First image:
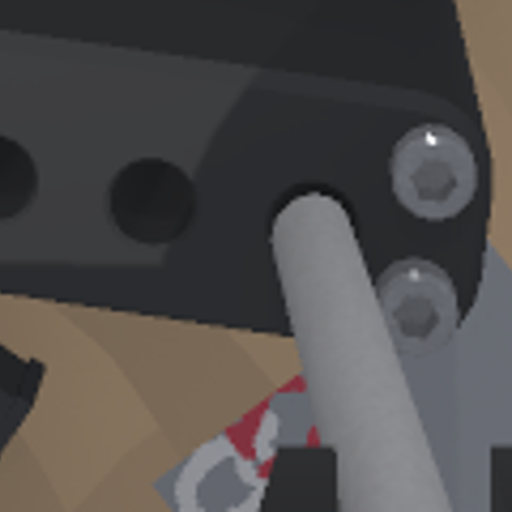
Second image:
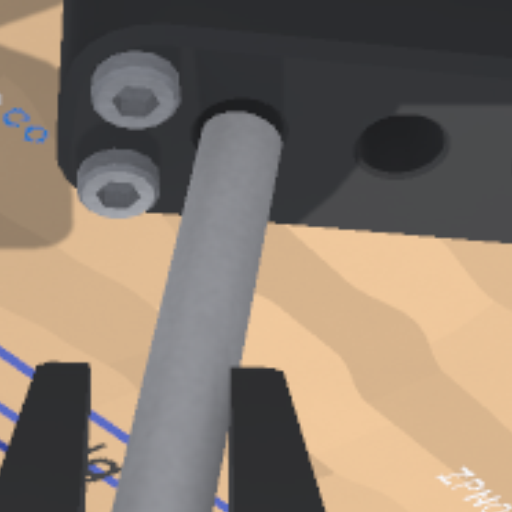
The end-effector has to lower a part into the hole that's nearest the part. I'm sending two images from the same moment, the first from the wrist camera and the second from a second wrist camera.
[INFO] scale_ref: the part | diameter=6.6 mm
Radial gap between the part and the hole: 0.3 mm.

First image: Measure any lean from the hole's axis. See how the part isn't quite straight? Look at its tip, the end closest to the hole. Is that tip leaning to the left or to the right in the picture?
Left
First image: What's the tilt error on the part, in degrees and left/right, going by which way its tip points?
12° left
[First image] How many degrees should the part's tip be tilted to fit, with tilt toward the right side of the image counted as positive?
12°
